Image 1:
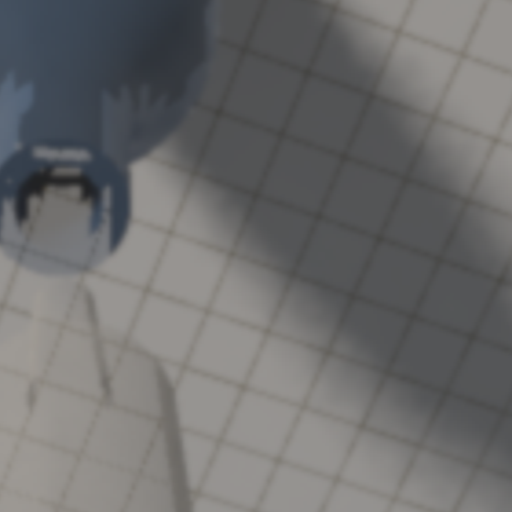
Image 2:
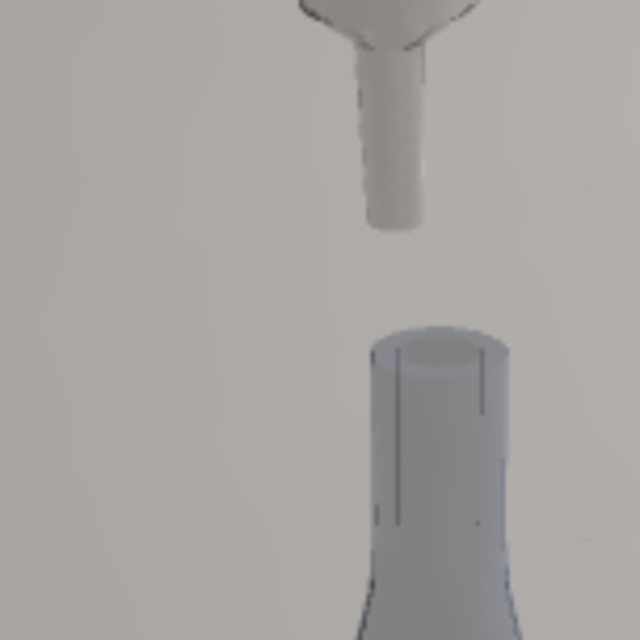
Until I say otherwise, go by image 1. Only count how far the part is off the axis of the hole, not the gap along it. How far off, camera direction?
3.4 mm too far from the camera.
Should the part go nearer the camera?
Yes
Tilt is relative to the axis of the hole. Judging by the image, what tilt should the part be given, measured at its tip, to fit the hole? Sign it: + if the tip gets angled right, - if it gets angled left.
2°
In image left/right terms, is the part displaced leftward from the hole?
No
